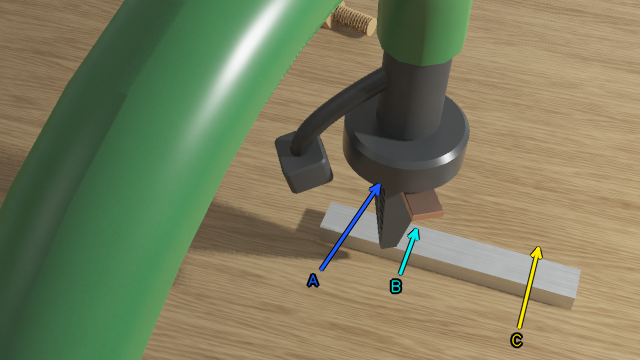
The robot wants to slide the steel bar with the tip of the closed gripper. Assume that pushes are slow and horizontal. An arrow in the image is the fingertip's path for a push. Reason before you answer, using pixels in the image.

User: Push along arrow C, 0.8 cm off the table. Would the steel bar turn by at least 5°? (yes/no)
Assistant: Center of mass: (446, 253)
Path: (519, 327) to (538, 248)
Looking along the push, its line passes 6.8 cm right of the center of mass.
Pushing on the right turns it counterclockwise.
Answer: yes
